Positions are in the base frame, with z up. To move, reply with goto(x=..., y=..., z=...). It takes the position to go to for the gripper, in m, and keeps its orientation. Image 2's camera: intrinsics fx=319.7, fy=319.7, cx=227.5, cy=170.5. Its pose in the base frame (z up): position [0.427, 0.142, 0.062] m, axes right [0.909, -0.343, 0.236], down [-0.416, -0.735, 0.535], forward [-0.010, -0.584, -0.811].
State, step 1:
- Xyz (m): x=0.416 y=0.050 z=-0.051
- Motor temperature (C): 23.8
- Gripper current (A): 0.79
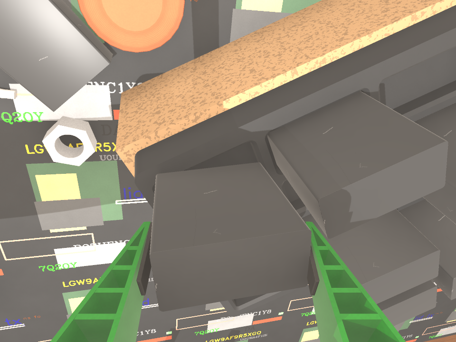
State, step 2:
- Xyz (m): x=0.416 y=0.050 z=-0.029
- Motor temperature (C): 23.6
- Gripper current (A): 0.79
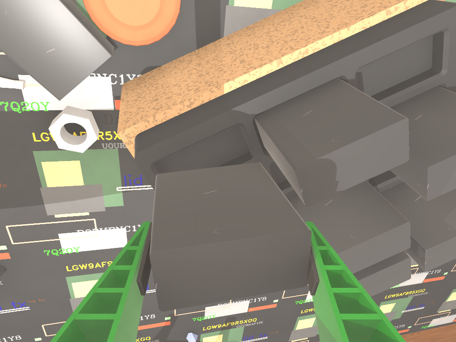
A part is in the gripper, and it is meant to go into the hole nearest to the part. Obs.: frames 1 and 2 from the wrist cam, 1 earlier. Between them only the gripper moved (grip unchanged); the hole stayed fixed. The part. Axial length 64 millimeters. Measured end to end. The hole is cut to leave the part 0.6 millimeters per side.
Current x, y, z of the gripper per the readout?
x=0.416 y=0.050 z=-0.029
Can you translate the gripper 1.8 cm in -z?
goto(x=0.416, y=0.050, z=-0.047)
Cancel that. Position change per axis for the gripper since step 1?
x=0.000 y=0.000 z=0.022
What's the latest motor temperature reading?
23.6 C
